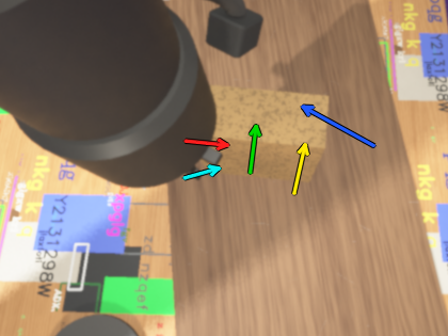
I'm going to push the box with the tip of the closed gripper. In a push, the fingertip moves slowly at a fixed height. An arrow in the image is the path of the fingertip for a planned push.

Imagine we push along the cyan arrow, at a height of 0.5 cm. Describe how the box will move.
It slides along with almost no turn.
